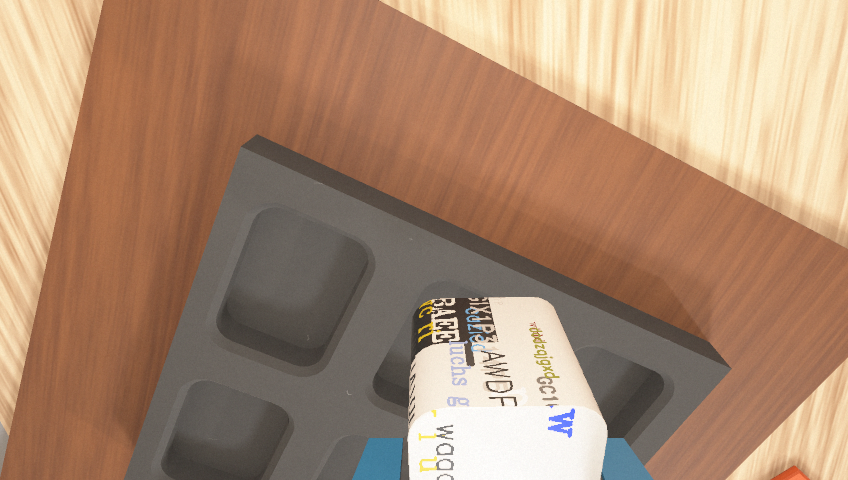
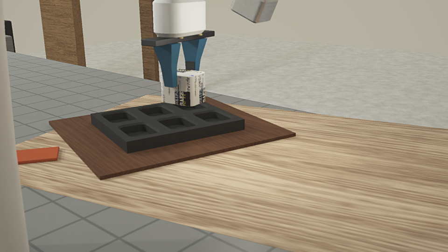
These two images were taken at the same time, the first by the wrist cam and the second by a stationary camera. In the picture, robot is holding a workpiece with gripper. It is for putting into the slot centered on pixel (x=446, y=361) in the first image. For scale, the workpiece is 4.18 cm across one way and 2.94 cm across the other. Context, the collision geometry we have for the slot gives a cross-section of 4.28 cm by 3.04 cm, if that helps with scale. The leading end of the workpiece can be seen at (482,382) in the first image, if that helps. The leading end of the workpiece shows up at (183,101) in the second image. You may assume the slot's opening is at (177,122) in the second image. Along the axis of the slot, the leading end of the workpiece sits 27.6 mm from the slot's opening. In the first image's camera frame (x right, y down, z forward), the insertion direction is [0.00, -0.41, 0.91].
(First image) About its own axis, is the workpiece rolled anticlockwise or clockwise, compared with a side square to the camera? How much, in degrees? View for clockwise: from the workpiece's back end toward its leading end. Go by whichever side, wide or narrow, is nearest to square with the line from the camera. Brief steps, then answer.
Across its leading end, its midline runs from (413,383) to (551,381)
Square to the camera, that would run from (414,392) to (551,372)
So it's rolled about 9° clockwise
=> clockwise, 9°

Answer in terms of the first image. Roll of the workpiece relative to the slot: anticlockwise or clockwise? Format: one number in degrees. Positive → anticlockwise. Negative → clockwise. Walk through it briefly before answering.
Across its leading end, its midline runs from (413,383) to (551,381)
Matched to the slot, that would run from (420,357) to (541,406)
So it's rolled about 27° anticlockwise
=> 27

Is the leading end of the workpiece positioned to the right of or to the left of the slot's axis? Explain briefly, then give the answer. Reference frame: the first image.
Leading end at (482,382), slot at (446,361)
Gap along the axis ≈ 27.6 mm
Pushed straight in, it lands at (472,313)
Its miss has a component of 30.0 px to the right
Scale that way ≈ 3.74 px/mm
Offset = 30.0 / 3.74 = 8.0 mm
=> right

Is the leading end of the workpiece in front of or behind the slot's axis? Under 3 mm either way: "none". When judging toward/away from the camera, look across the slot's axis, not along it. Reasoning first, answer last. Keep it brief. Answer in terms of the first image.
The first image: leading end at (482,382), slot at (446,361)
The second image: leading end at (183,101), slot at (177,122)
Let g be the gap along the axis, d the offset away from the first image's camera, and s the offset to the right in the first image
s ≈ 8.0 mm
In the first image it looks 4.9 mm out along the axis: 0.6 g + 0.8 d - 0.04 s = 4.9
In the second image it looks 22.2 mm out along the axis: 0.96 g + 0.16 d - 0.25 s = 22.2
Solving: g = 27.6 mm, d = -14.2 mm
=> in front
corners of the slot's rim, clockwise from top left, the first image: (431,277), (534,322), (459,433), (364,396)
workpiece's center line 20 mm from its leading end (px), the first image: (494,455)
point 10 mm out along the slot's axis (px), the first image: (448,385)
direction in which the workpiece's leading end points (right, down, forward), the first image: [0.00, -0.40, 0.92]
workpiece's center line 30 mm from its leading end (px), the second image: (182,73)
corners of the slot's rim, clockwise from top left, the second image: (156,119), (180,115), (198,124), (173,129)
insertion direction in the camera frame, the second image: [0.01, 0.95, 0.30]
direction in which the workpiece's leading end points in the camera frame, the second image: [0.01, 0.95, 0.31]
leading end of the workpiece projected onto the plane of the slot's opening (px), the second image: (184,125)
